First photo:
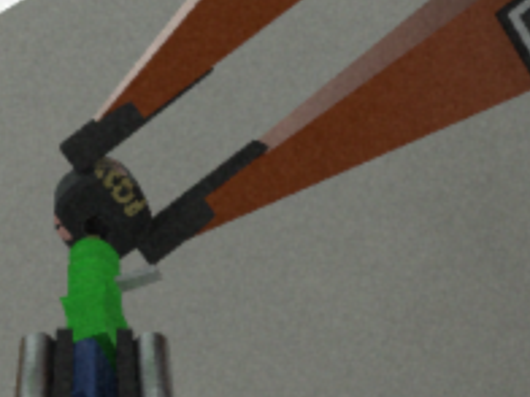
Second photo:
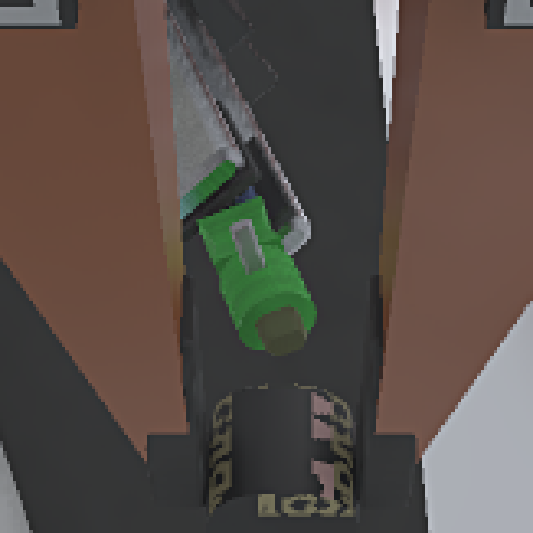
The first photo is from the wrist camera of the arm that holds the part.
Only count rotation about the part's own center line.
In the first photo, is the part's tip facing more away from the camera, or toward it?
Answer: away

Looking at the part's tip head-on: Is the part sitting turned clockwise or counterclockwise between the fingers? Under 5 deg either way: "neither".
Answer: clockwise
